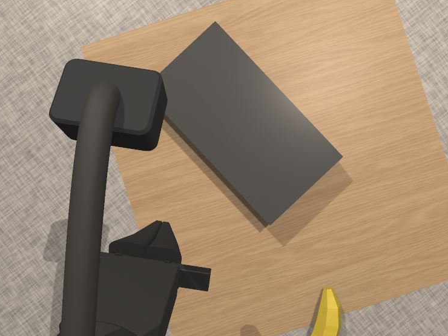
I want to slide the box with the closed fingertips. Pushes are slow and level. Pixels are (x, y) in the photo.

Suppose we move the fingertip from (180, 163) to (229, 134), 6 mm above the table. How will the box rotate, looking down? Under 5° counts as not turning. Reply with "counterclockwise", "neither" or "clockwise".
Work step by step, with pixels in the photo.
In the photo, it goes mostly right.
The center of mass is at (242, 124).
The push's line passes through the center of mass.
Pushing right, through the center of mass, slides it with almost no turn.
Answer: neither
